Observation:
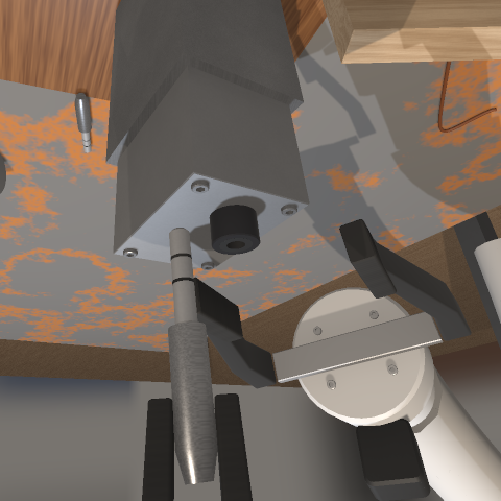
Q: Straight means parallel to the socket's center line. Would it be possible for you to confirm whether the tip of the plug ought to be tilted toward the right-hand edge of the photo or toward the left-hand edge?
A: It ought to be tilted toward the right-hand edge.
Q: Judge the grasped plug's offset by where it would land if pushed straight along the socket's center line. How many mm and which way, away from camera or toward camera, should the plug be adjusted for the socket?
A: 25 mm away from the camera.
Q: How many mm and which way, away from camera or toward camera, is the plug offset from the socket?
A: 25 mm toward the camera.
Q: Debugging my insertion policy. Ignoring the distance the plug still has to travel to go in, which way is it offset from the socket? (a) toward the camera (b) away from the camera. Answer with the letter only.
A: a
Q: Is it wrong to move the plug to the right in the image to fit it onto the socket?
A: No
